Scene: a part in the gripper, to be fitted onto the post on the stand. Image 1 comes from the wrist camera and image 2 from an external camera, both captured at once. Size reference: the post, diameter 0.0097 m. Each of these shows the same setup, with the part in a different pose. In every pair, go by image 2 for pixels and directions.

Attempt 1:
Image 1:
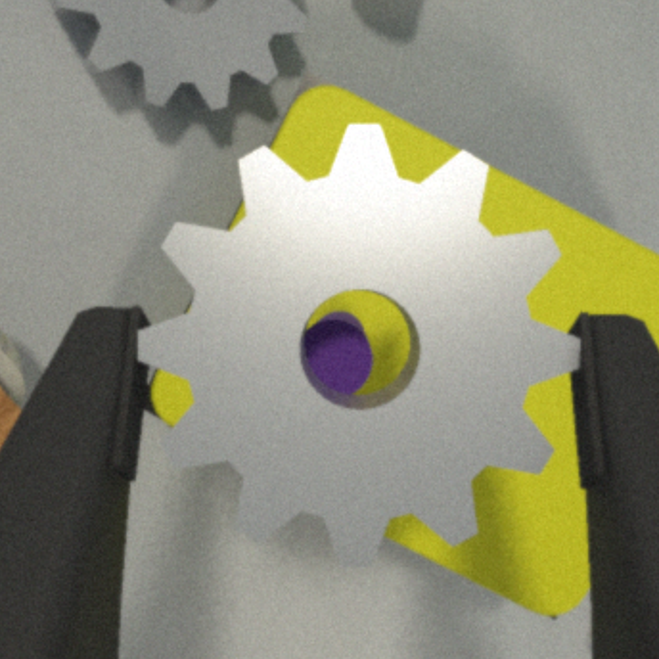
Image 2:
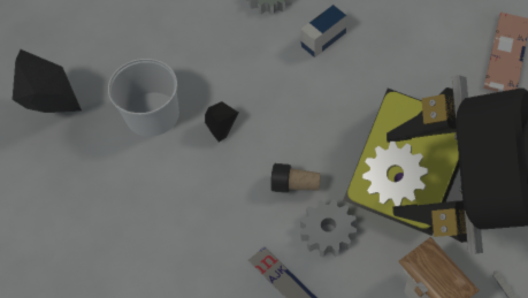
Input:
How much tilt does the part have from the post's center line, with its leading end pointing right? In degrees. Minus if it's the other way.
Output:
0.1
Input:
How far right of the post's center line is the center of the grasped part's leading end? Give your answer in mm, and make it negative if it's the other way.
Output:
-2.5
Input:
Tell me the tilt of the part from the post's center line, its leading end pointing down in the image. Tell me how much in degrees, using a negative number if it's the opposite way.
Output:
0.9
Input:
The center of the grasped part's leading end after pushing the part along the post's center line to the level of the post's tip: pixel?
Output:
(397, 175)

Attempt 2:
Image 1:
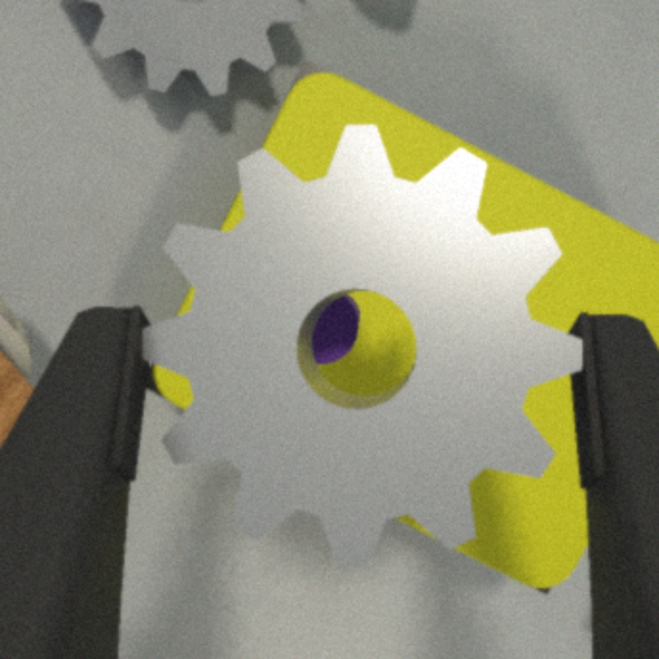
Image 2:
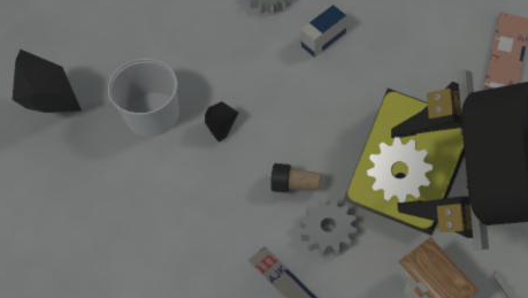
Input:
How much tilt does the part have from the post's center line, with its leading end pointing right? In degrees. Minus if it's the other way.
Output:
0.3
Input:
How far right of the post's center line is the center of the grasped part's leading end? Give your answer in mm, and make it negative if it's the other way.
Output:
1.1
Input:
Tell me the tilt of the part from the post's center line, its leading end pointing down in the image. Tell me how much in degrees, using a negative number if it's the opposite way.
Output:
-4.1
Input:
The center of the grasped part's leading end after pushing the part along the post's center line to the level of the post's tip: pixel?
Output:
(402, 171)
